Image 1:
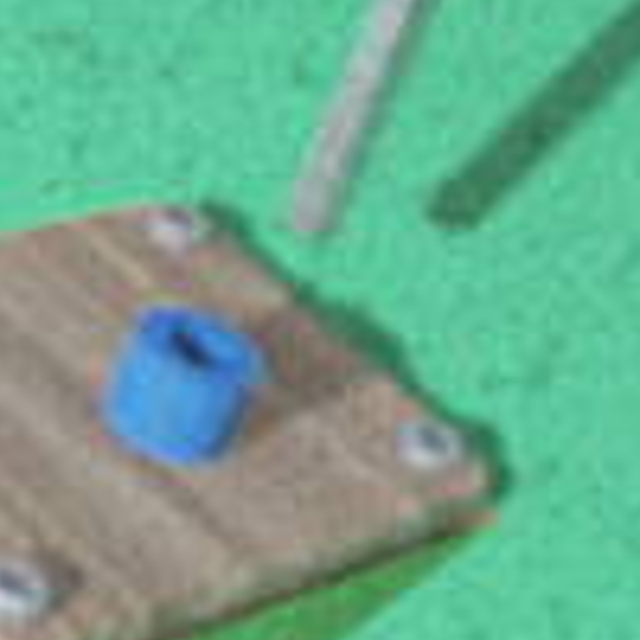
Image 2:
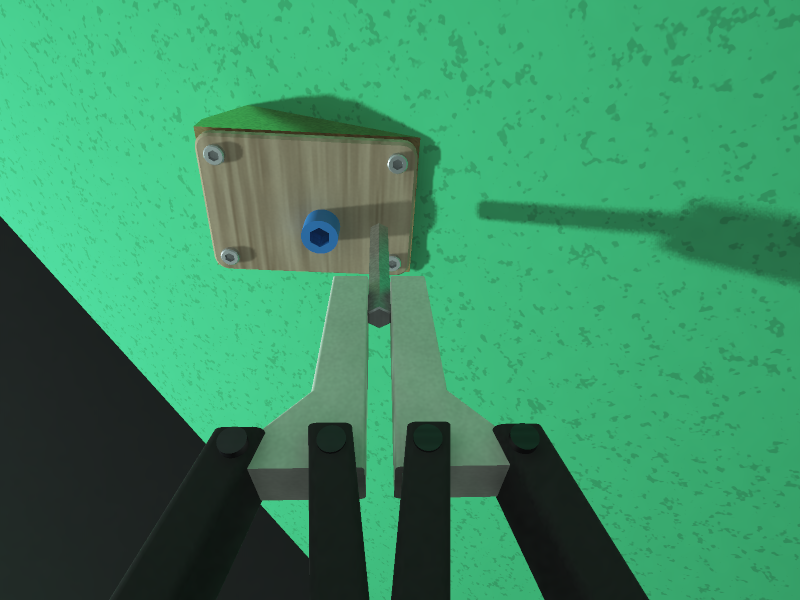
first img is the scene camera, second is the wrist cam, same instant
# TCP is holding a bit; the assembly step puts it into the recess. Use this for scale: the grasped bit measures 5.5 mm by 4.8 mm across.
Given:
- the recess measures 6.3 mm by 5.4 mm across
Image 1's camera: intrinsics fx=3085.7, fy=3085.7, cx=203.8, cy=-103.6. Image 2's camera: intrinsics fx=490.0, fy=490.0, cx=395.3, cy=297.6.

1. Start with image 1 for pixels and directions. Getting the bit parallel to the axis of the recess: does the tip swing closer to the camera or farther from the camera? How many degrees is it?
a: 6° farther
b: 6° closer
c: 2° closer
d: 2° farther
d

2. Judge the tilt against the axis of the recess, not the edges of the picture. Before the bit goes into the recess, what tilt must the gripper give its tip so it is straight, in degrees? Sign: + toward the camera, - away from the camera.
-2°

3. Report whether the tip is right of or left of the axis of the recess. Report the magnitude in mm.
Right, 4.3 mm

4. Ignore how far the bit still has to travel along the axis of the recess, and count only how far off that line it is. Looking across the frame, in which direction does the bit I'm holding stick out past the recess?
To the right.

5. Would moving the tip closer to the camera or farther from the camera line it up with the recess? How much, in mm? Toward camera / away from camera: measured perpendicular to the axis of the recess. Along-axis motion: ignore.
Closer, 17.4 mm

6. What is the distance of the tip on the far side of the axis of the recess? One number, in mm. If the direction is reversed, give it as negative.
17.4
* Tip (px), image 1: (312, 226)
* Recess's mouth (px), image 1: (200, 346)
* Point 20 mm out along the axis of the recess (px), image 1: (292, 141)
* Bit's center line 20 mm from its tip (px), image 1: (399, 24)
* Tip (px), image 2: (379, 231)
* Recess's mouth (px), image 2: (319, 237)
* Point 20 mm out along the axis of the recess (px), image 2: (310, 274)
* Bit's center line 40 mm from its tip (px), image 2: (379, 314)
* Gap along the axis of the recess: 4.9 mm
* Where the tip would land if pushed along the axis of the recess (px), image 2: (379, 223)
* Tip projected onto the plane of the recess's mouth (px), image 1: (291, 273)
